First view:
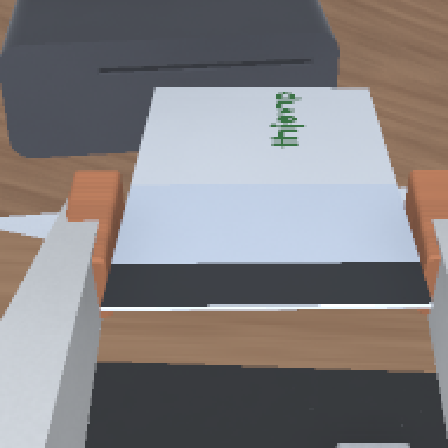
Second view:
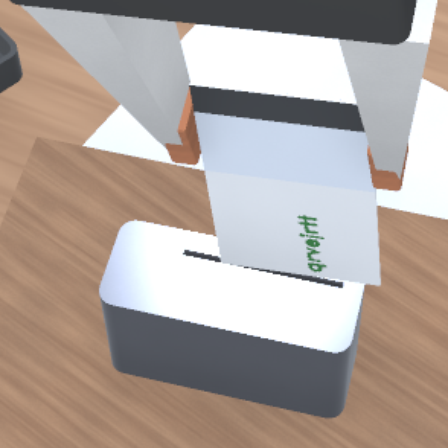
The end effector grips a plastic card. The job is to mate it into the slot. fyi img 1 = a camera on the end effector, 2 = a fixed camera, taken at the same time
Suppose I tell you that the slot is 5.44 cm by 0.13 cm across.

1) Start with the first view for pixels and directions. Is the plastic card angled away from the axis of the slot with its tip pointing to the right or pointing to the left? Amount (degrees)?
right, 6°
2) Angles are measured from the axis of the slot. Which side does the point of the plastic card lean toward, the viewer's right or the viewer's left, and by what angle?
The viewer's right, 6°
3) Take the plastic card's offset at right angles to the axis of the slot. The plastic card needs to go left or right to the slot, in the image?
Left
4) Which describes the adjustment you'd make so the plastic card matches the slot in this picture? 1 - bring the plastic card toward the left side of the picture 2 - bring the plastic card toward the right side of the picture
1
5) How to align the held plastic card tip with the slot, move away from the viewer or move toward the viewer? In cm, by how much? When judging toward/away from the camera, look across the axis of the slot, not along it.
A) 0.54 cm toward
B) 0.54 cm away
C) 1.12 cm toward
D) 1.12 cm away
A
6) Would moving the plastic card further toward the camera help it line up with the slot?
Yes
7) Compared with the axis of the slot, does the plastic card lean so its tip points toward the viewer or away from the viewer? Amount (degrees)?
away, 7°
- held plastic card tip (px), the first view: (262, 88)
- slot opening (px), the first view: (207, 66)
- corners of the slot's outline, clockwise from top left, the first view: (103, 69), (307, 59), (307, 63), (104, 73)
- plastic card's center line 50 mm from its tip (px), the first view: (265, 192)
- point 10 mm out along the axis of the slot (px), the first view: (210, 85)
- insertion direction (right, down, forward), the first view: [-0.16, -0.48, 0.86]
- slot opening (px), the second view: (263, 268)
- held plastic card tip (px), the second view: (300, 273)
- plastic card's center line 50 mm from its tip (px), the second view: (288, 175)
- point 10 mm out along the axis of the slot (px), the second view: (263, 253)
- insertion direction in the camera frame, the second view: [-0.01, 0.60, 0.80]
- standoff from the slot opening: 0.75 cm
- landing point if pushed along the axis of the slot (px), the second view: (299, 284)
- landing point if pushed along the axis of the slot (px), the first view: (258, 74)
